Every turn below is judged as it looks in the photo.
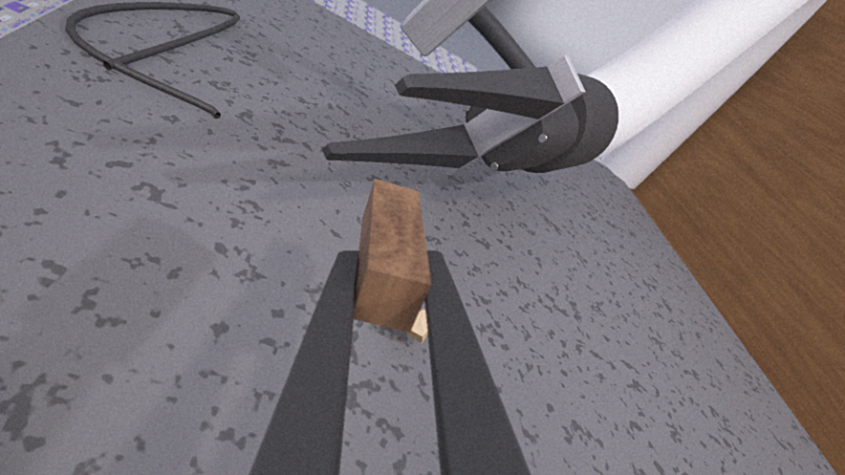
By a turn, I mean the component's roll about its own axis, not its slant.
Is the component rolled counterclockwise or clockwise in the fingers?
clockwise
